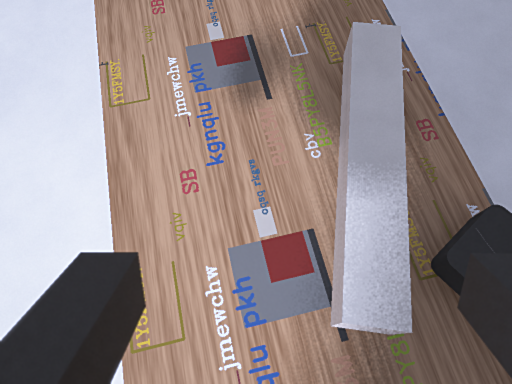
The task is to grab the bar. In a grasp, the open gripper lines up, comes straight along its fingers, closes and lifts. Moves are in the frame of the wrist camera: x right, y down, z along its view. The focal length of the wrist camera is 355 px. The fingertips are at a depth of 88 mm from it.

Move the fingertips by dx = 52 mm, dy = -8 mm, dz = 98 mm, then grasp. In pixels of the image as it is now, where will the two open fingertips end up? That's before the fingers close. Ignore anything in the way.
[302, 216] and [451, 216]

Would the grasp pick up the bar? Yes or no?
Yes

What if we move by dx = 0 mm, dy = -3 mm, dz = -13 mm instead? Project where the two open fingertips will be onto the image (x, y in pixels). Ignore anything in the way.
[125, 279] and [495, 280]

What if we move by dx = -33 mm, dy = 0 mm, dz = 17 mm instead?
[48, 263] and [313, 264]

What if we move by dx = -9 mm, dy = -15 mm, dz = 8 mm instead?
[119, 213] and [409, 214]

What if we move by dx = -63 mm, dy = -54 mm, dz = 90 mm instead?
[74, 125] and [230, 124]
